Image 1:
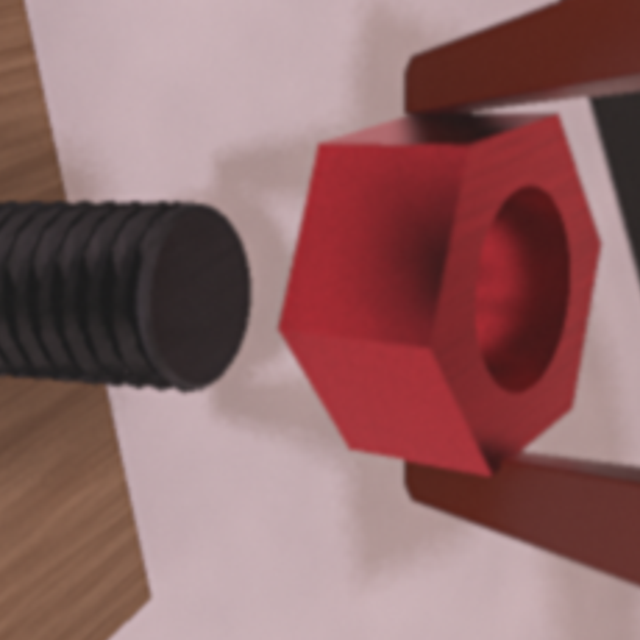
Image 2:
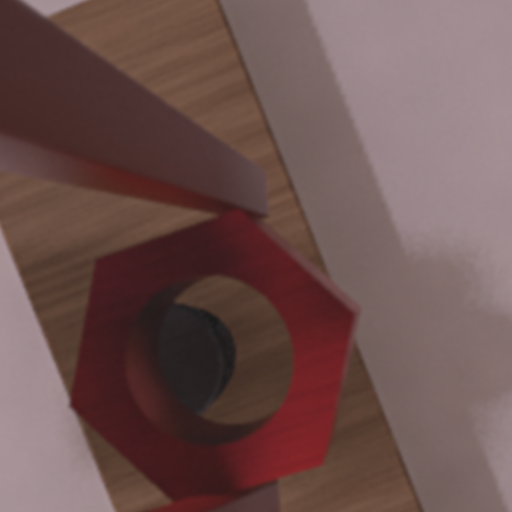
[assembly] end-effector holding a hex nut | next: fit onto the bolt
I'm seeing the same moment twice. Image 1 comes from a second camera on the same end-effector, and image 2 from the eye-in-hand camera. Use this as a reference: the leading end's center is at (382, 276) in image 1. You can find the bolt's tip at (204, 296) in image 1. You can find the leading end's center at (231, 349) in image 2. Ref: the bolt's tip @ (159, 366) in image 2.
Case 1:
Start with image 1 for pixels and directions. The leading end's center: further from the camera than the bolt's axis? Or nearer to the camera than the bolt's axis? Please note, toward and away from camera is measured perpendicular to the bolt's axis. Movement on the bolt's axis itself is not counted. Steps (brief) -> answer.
Leading end at (382, 276), bolt at (204, 296)
Gap along the axis ≈ 14.5 mm
Pushed straight on, it lands at (265, 273)
Its miss has a component of 59.9 px further from the camera
Scale that way ≈ 5.14 px/mm
Offset = 59.9 / 5.14 = 11.7 mm
Answer: further

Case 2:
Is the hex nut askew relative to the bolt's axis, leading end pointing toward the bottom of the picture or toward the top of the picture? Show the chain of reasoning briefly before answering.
Leading end at (382, 276)
10 mm back along its center line: (464, 284)
If it were straight, that would be at (470, 279)
The difference has a component of 5.1 px toward the bottom of the picture
At about 9.81 px/mm, that's 5.1 / 9.81 = 0.5 mm
Its rear end leans asin(0.5 / 10) = 3° that way, so its leading end points toward the top of the picture
Answer: up

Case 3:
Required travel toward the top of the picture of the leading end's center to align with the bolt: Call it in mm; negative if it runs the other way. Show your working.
Leading end at (382, 276), bolt at (204, 296)
Gap along the axis ≈ 14.5 mm
Pushed straight on, it lands at (265, 273)
Its miss has a component of 25.7 px toward the top of the picture
Scale that way ≈ 9.36 px/mm
Offset = 25.7 / 9.36 = 2.7 mm
Answer: -2.7

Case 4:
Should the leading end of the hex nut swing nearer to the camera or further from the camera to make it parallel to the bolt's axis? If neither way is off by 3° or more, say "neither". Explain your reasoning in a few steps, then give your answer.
Leading end at (382, 276)
10 mm back along its center line: (464, 284)
If it were straight, that would be at (470, 279)
The difference has a component of 4.5 px nearer to the camera
At about 3.73 px/mm, that's 4.5 / 3.73 = 1.2 mm
Its rear end leans asin(1.2 / 10) = 7° that way, so its leading end points further from the camera
Answer: nearer

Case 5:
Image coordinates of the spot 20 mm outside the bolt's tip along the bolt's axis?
(379, 304)

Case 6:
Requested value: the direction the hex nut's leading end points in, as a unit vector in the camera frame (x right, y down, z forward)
[-0.84, -0.08, 0.54]

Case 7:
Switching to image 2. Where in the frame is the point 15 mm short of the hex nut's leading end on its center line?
(211, 359)

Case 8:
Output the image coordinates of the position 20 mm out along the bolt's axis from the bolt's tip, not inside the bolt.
(141, 372)

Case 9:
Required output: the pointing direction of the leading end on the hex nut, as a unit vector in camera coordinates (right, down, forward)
[0.15, -0.08, 0.99]

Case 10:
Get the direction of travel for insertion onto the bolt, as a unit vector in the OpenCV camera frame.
[0.03, -0.03, 1.00]

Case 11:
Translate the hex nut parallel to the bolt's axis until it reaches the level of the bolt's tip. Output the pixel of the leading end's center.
(236, 346)

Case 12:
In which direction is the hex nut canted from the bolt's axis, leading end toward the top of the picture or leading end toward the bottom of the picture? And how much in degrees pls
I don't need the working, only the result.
up, 3°

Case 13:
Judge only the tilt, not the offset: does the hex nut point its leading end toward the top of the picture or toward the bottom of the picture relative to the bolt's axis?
up

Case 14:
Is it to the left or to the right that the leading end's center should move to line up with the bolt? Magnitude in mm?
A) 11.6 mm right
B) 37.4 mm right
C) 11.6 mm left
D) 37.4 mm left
C

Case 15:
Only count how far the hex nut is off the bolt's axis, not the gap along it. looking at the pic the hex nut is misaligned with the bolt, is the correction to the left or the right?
to the left
